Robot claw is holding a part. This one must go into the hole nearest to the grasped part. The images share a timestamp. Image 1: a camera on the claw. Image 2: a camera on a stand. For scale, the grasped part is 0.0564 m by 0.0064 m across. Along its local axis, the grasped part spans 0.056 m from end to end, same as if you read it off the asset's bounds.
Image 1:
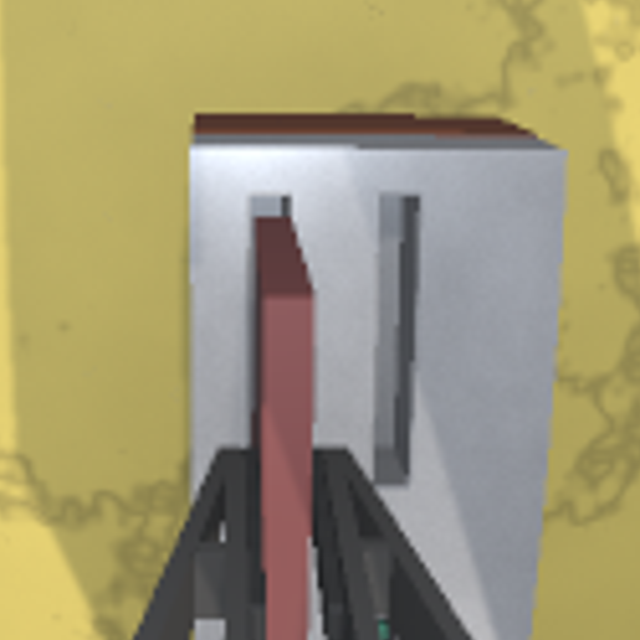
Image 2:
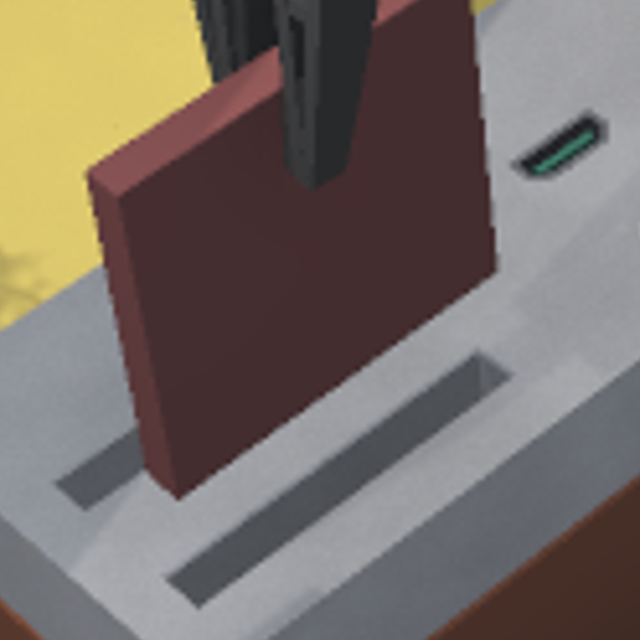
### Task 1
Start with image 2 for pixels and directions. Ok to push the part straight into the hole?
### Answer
Yes. It's lined up and straight, so push it straight in.
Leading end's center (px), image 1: (270, 380)
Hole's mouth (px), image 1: (268, 347)
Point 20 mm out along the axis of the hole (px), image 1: (271, 379)
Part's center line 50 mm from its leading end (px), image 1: (284, 493)
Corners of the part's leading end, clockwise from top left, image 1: (252, 217), (291, 217), (287, 531), (251, 531)
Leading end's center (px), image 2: (327, 371)
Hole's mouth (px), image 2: (342, 473)
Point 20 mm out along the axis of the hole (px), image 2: (328, 376)
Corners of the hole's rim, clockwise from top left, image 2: (164, 577), (477, 349), (511, 375), (197, 606)
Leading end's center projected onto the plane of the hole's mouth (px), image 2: (342, 475)
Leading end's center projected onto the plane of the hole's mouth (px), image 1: (267, 346)
